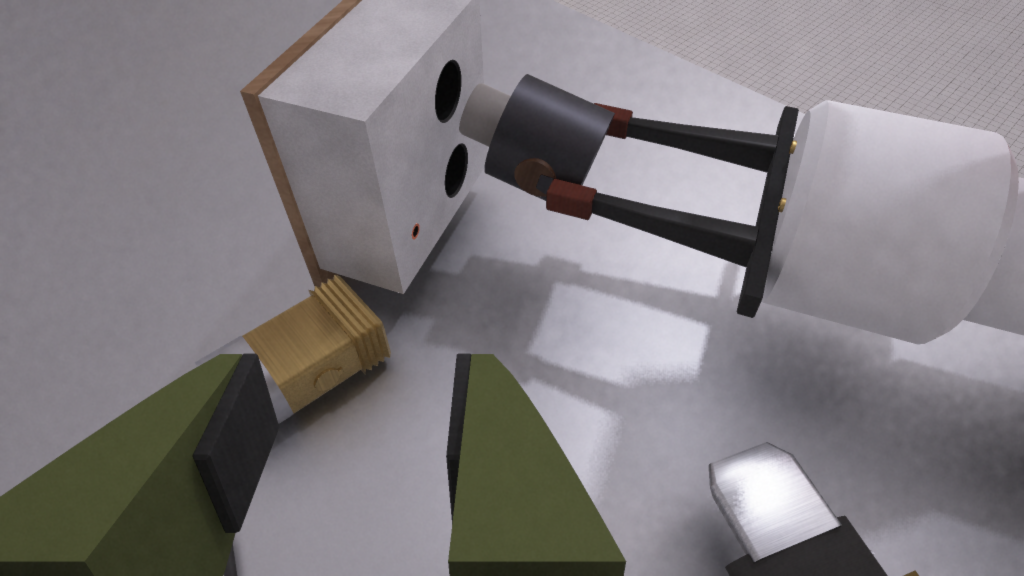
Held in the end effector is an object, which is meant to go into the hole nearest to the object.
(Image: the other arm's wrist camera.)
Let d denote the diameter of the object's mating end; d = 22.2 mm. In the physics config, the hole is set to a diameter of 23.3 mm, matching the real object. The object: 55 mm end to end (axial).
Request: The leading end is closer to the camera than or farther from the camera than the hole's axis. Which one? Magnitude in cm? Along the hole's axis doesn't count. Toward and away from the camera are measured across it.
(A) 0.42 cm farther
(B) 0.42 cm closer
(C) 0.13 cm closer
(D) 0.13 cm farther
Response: A
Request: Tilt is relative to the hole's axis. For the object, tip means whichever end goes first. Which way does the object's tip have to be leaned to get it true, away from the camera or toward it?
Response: Away
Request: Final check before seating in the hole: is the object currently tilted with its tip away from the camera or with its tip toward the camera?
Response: It is tilted with its tip 9° toward the camera.
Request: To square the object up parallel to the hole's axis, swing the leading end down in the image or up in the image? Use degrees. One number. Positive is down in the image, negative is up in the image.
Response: 11
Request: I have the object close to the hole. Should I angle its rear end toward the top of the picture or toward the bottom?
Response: Top
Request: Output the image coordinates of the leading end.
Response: [470, 108]
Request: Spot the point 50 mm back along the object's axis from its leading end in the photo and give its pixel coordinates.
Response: [580, 158]
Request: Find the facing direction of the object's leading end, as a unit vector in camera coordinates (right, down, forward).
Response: [-0.90, -0.42, 0.05]
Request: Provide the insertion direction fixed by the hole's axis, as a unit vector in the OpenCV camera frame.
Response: [-0.93, -0.27, 0.25]
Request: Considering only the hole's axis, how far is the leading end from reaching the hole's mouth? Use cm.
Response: 0.90 cm
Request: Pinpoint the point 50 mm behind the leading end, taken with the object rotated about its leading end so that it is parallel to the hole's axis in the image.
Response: [586, 134]
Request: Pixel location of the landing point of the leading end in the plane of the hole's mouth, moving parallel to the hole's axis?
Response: [450, 103]
